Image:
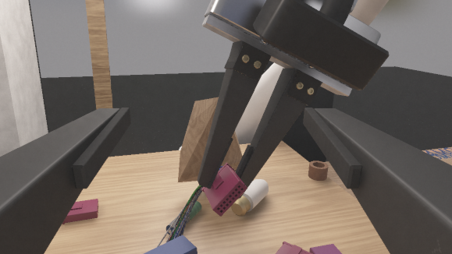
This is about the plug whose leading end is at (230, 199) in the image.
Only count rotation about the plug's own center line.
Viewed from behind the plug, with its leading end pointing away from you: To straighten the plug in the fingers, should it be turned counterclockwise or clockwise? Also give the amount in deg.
clockwise, 20°
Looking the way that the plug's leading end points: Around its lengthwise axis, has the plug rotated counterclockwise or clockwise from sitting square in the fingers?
counterclockwise
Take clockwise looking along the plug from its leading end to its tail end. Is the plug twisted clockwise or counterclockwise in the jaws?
clockwise
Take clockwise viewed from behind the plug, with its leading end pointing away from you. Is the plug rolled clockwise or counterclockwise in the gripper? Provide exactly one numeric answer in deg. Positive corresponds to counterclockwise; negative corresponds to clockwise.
+20
